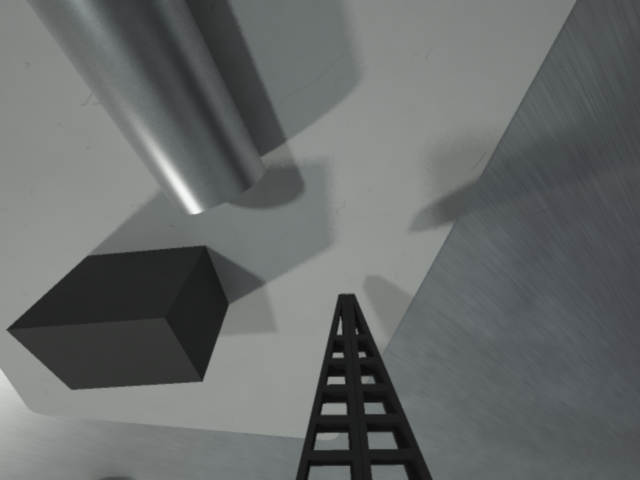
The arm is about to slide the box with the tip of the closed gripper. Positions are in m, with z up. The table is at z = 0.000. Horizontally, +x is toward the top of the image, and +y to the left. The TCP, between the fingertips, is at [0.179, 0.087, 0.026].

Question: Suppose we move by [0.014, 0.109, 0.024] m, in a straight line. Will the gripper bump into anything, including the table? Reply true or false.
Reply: true

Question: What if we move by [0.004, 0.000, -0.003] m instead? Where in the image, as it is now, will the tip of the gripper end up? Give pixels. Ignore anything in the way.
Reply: [345, 287]

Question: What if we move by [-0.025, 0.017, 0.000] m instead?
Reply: [308, 336]
